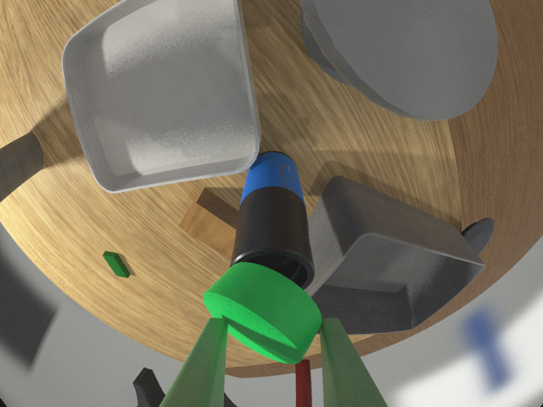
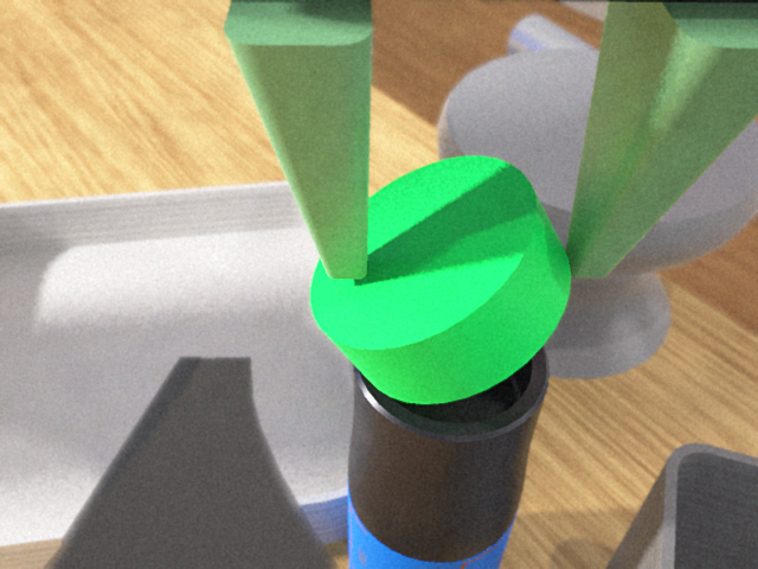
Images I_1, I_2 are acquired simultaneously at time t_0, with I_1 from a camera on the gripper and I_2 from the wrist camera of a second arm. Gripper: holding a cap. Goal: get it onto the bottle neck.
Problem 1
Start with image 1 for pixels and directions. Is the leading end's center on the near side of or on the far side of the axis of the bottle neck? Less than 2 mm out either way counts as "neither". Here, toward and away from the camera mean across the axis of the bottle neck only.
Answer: neither
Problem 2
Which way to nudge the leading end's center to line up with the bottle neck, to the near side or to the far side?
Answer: Far side
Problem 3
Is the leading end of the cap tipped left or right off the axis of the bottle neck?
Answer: Right
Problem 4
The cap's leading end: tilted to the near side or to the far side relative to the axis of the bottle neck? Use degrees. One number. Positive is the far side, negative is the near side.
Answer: 1
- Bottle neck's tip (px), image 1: [272, 278]
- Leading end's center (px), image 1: [271, 301]
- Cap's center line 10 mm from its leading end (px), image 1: [258, 319]
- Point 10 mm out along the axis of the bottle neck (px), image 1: [271, 296]
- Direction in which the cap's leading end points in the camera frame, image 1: [0.51, -0.44, 0.74]
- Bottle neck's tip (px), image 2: [451, 355]
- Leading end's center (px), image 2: [457, 303]
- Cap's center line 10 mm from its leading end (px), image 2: [433, 270]
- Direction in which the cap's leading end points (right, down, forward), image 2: [0.49, 0.62, 0.61]
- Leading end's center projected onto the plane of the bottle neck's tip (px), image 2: [450, 349]
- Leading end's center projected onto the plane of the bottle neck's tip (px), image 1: [272, 276]
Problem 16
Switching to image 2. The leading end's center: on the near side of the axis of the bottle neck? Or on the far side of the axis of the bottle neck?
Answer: Far side
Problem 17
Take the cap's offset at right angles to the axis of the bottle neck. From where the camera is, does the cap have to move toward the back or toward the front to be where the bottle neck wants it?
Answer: front
